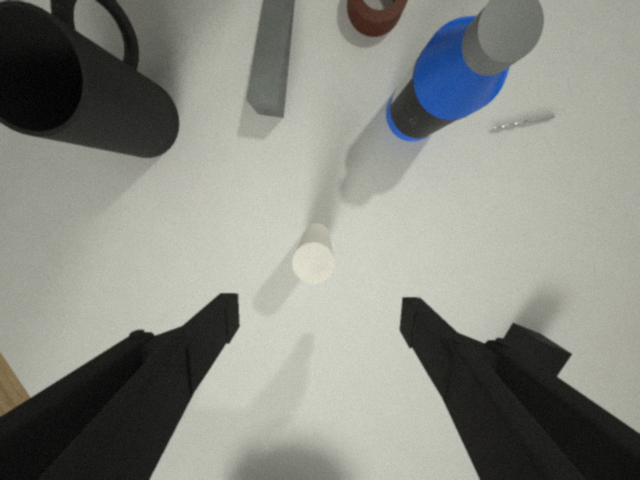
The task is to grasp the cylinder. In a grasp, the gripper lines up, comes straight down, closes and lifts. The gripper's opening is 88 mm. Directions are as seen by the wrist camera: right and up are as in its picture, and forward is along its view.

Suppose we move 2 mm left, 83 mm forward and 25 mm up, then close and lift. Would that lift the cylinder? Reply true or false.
true
